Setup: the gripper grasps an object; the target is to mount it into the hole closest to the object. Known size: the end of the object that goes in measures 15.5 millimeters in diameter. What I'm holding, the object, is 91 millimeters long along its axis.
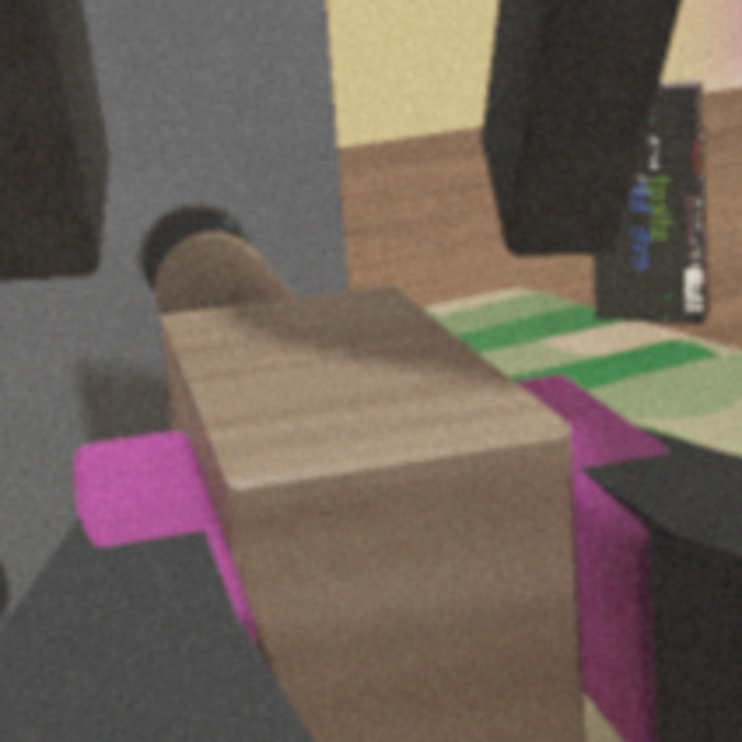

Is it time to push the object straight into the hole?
Yes. It's lined up and straight, so slide it straight in.
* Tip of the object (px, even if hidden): x=211, y=287
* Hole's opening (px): x=195, y=262
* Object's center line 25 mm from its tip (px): x=241, y=336
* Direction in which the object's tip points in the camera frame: [-0.20, -0.12, 0.97]
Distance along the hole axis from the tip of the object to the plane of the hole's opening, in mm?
Hard to tell from nearly end-on: probably 8 to 27 mm. A side view would help.
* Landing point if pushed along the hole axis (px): x=195, y=262
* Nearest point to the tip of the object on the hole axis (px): x=211, y=287
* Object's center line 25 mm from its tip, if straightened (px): x=241, y=336
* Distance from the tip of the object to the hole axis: 0.0 mm
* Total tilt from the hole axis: 0°
